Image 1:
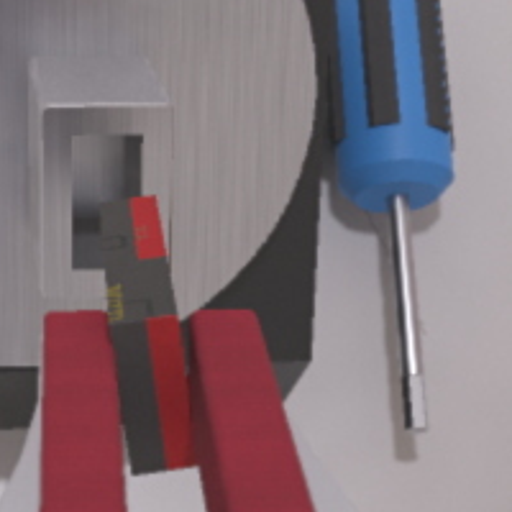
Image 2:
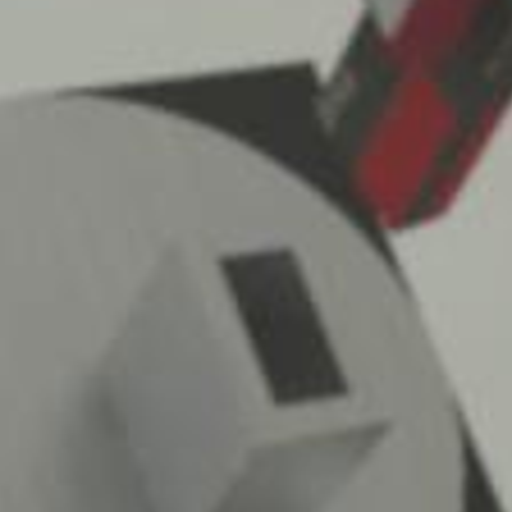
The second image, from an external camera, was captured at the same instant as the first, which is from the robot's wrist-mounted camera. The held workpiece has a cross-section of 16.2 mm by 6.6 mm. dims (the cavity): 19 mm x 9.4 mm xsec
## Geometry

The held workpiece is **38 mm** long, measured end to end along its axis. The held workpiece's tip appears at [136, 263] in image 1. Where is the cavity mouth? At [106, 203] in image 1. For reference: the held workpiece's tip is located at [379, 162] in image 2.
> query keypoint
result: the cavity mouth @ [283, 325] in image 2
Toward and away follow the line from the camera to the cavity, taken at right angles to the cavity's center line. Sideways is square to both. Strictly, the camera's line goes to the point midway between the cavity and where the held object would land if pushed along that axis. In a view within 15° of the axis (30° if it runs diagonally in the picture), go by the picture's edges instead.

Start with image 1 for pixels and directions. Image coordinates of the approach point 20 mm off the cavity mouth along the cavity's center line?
[123, 252]
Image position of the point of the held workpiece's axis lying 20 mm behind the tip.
[145, 326]
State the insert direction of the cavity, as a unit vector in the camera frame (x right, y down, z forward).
[-0.14, -0.34, 0.93]
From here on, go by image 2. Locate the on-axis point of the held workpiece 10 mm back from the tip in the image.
[408, 108]
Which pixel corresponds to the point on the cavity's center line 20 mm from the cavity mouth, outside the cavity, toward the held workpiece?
[348, 230]
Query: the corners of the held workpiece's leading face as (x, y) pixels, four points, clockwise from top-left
[313, 108], [367, 90], [445, 217], [390, 236]
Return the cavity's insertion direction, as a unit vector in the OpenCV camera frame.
[-0.26, 0.52, 0.81]
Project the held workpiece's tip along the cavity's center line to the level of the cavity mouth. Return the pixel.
[281, 308]
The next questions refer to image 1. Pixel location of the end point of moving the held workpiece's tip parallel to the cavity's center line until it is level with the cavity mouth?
[111, 188]
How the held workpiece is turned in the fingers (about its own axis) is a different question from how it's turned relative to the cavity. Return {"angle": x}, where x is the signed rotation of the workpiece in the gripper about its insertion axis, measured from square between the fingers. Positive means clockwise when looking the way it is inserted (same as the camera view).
{"angle": -8}
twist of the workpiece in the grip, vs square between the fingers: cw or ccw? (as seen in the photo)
ccw
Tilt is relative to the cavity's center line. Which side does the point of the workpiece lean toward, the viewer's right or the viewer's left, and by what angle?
The viewer's right, 4°
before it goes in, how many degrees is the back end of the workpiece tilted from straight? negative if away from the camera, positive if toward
+2°
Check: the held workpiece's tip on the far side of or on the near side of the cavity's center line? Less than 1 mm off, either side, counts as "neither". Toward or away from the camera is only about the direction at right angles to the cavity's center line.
near side
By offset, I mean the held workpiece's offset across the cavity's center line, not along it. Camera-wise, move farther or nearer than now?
Farther
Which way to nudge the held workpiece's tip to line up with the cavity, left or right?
left
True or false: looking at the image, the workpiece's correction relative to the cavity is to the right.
False
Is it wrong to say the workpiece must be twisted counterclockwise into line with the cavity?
Yes
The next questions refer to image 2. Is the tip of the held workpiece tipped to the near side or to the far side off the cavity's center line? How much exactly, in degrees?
3 degrees to the far side
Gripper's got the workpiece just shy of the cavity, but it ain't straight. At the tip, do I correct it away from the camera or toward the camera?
Toward
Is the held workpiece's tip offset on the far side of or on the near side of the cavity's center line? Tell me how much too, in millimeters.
1.8 mm to the far side
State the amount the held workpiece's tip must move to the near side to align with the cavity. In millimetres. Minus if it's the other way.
1.8
